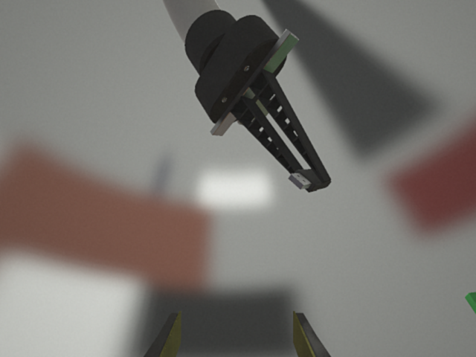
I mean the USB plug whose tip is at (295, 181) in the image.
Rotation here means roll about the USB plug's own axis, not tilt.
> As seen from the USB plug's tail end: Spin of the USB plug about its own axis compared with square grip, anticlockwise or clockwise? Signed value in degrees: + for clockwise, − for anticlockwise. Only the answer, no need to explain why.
14.2
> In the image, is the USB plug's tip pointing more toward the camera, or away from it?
toward
